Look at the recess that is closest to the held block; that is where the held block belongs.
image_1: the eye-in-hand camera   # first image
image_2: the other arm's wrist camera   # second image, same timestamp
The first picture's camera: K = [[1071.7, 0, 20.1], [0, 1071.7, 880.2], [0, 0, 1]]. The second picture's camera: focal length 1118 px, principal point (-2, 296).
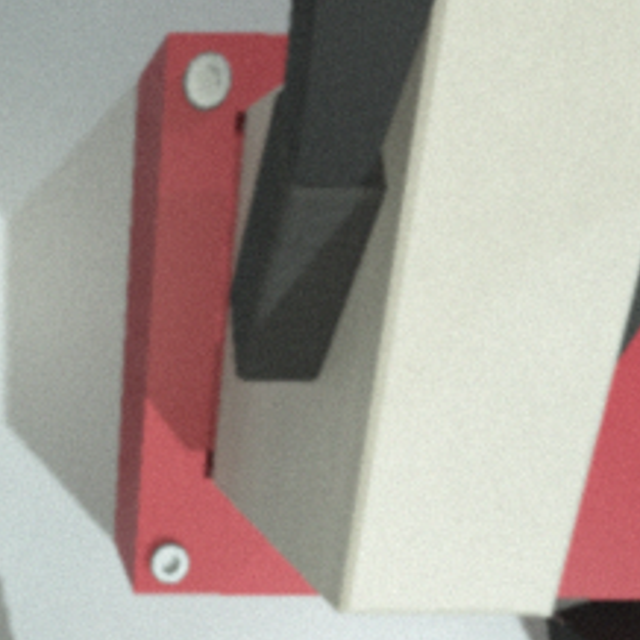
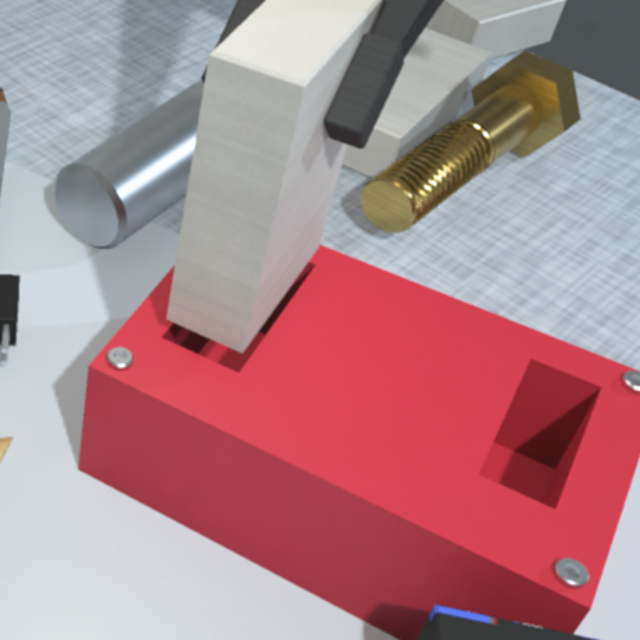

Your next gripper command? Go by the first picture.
It's lined up and straight, so push it straight in.
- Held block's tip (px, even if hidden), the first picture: (297, 310)
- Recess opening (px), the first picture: (289, 309)
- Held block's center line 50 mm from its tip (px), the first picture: (410, 324)
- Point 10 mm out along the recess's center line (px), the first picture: (305, 311)
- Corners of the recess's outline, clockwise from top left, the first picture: (236, 110), (388, 112), (334, 479), (203, 478)
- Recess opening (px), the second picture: (241, 299)
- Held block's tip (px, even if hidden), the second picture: (245, 283)
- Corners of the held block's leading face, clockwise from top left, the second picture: (249, 223), (314, 249), (240, 352), (170, 320)
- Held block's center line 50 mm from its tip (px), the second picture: (281, 117)
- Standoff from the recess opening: 5.5 mm
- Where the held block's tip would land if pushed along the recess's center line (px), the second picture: (241, 299)
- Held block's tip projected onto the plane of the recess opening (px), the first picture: (289, 309)
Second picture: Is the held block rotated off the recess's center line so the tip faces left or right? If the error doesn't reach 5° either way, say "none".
none
